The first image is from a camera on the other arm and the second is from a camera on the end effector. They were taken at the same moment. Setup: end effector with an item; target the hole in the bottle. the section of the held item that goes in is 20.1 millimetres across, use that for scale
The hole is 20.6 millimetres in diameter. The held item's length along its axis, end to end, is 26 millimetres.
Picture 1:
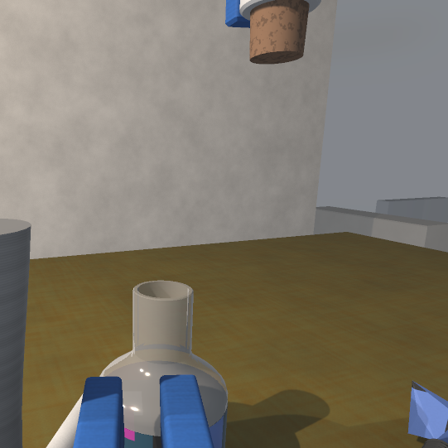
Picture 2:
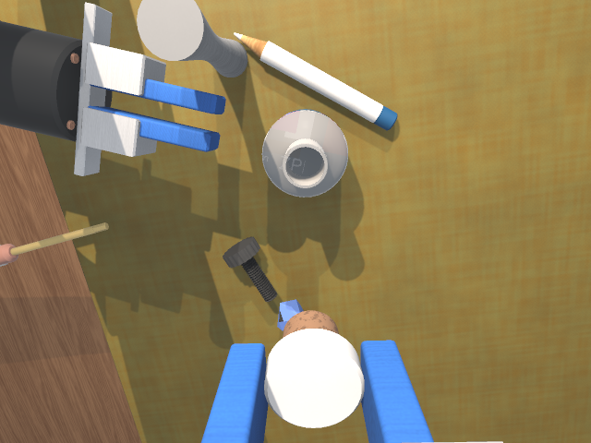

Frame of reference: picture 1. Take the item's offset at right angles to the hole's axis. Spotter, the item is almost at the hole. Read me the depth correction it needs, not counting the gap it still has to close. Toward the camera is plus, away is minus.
+19.6 mm
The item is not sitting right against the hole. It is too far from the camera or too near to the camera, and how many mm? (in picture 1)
Too far from the camera, by 19.6 mm.
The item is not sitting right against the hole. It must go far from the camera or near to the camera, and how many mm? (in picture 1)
Near to the camera, by 19.6 mm.
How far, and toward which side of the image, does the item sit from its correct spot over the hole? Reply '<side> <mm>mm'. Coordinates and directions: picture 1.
right 38.7mm
